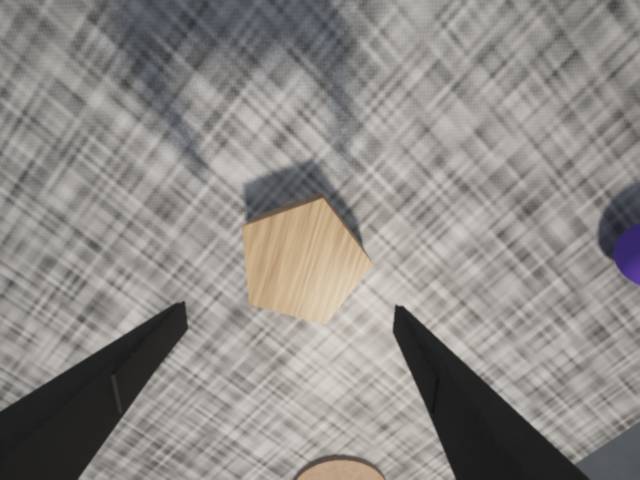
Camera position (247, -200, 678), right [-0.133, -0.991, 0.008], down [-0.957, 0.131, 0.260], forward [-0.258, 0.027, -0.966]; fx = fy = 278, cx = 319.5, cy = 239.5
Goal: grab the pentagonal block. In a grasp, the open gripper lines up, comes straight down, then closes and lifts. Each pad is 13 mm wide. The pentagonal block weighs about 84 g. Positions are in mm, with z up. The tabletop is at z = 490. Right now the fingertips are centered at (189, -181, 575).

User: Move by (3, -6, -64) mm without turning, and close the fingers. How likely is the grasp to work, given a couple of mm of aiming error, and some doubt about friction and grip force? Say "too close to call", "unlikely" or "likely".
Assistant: likely
